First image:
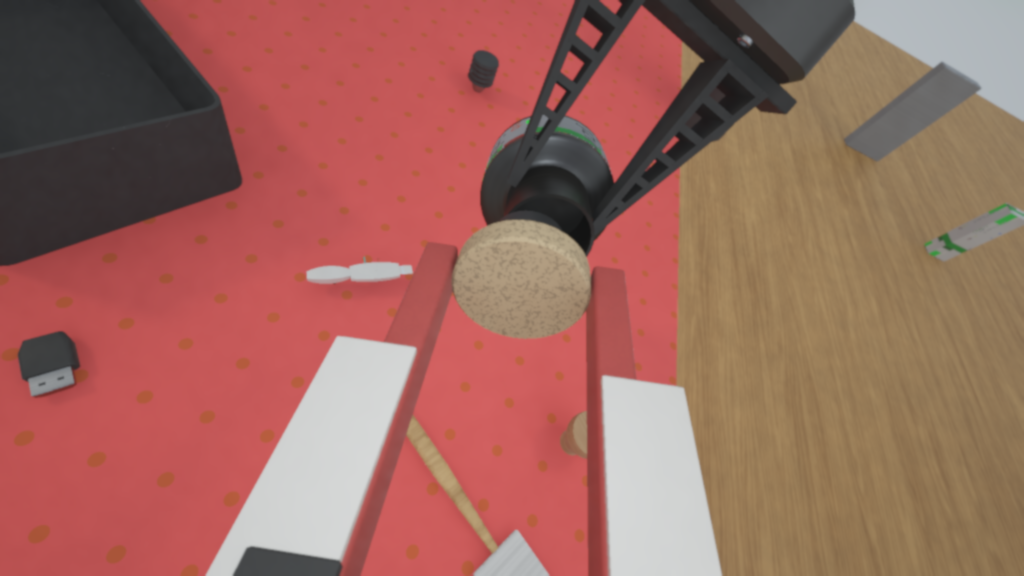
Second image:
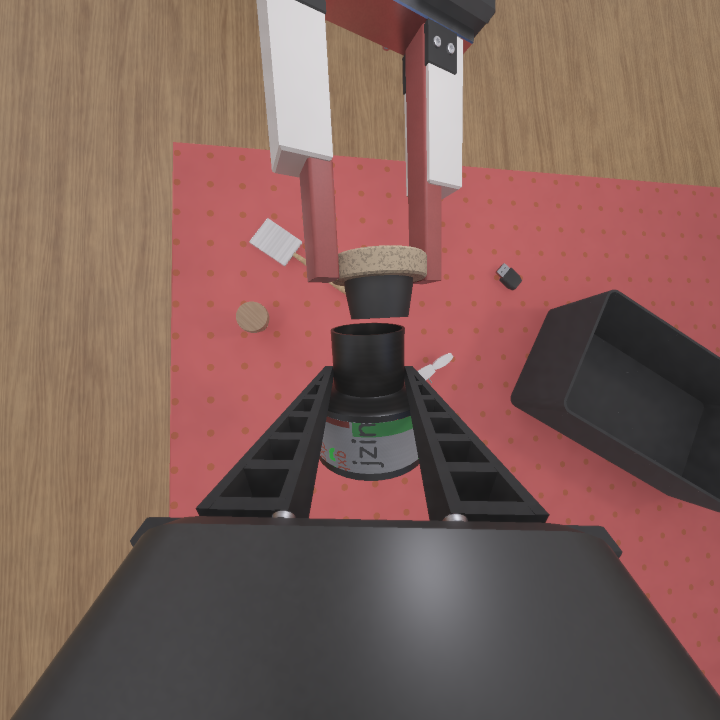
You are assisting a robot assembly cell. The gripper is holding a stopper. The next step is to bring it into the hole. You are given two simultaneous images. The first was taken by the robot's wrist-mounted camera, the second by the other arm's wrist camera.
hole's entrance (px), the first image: x=547, y=237
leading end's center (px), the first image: x=527, y=242
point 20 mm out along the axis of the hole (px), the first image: x=547, y=265
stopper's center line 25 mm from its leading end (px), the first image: x=521, y=286
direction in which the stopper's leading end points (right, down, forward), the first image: [0.11, -0.68, 0.73]
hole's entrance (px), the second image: x=367, y=328
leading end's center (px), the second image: x=379, y=318
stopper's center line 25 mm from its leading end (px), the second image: x=377, y=267
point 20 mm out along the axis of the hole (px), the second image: x=366, y=286
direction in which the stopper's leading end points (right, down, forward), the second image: [0.05, 0.99, 0.15]
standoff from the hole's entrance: 4 mm
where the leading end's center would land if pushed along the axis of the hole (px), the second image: x=379, y=326
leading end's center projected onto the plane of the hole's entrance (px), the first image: x=528, y=237

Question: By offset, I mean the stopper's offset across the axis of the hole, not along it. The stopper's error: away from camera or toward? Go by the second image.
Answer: Away from the camera.

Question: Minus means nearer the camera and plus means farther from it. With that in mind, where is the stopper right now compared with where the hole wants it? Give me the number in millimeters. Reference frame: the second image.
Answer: +4 mm

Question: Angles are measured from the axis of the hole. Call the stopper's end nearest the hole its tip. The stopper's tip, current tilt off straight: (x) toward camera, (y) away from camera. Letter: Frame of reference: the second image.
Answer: x

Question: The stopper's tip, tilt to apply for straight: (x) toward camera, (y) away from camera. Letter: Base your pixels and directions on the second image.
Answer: y
